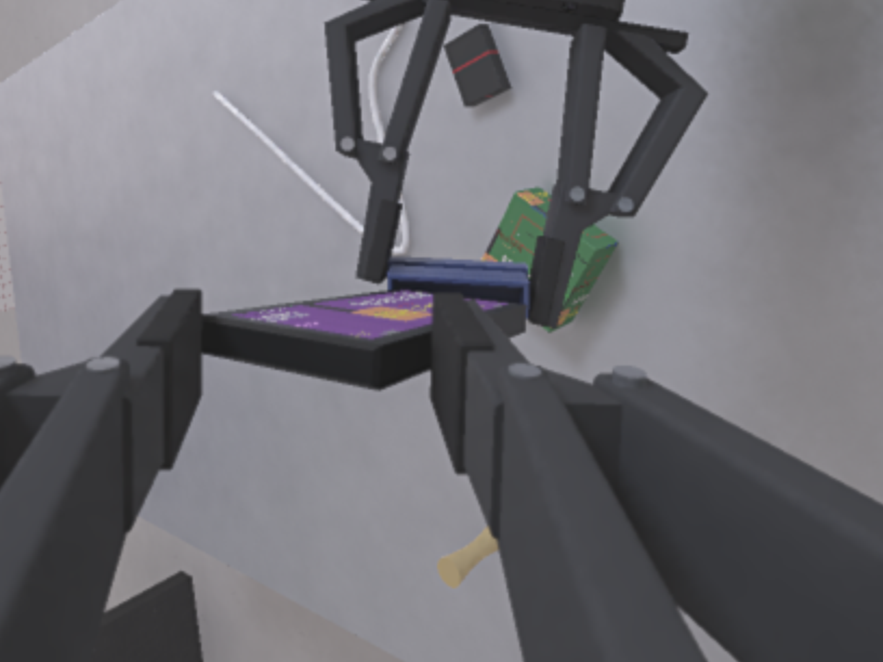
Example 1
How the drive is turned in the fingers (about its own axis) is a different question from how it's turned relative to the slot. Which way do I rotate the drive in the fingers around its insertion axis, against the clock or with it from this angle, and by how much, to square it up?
Against the clock, 3°
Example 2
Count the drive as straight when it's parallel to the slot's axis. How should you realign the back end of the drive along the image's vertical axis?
Tilt it down
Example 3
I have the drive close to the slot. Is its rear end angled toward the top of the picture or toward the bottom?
Top
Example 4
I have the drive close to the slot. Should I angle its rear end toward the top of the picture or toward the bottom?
Bottom
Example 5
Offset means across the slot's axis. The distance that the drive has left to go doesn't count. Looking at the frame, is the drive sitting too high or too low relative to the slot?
Too low
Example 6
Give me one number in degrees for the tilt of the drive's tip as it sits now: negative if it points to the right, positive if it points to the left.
-21°
